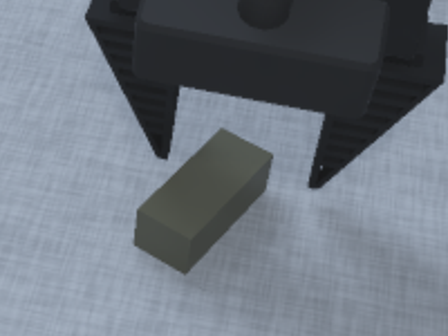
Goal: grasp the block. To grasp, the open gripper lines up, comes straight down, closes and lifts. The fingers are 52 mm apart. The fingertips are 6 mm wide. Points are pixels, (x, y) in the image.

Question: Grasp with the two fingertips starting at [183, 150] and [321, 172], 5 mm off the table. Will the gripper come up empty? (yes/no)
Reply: yes
